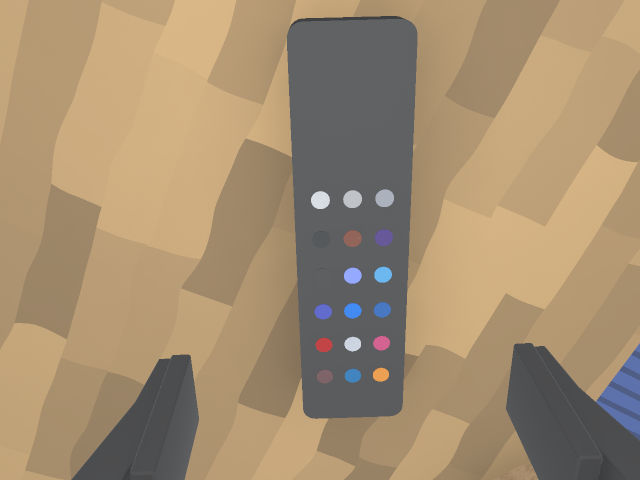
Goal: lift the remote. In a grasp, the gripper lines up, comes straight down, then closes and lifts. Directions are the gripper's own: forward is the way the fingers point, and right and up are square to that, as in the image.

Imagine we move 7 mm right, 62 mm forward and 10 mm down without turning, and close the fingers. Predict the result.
The fingers miss it, and close on air.

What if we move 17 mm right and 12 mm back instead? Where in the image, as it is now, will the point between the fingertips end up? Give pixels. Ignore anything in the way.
(415, 406)

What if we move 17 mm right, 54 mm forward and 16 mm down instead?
(385, 328)

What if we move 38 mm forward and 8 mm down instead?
(345, 334)
